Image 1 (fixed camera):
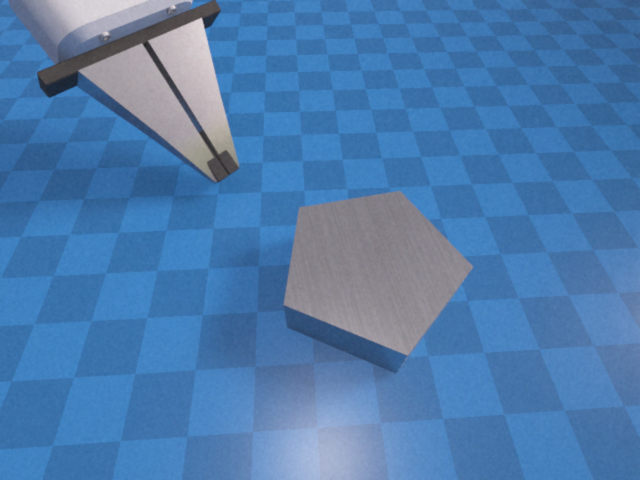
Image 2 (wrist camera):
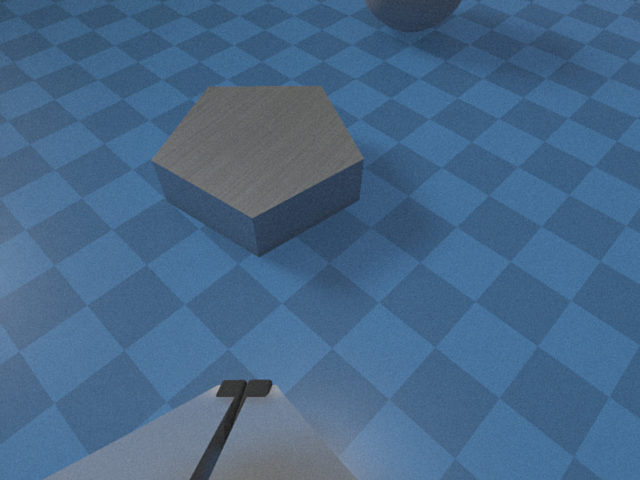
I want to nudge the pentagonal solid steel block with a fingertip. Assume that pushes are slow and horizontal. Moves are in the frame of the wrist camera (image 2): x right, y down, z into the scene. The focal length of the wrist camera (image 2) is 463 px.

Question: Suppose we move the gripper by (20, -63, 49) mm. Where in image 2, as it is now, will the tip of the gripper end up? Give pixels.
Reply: (315, 194)

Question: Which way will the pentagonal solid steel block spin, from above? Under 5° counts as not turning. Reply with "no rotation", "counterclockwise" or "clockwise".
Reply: counterclockwise

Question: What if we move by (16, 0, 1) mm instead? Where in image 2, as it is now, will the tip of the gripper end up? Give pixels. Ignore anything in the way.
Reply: (302, 388)
